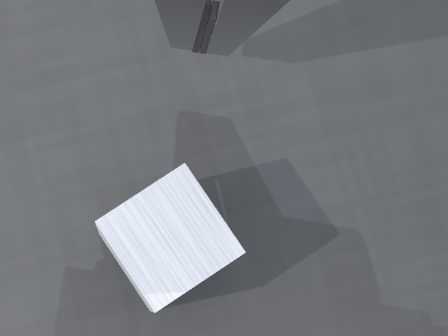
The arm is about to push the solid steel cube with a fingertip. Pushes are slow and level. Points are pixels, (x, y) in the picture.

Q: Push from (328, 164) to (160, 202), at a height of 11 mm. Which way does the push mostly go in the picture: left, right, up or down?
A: left

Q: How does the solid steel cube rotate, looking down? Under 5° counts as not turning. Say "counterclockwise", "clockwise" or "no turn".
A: counterclockwise
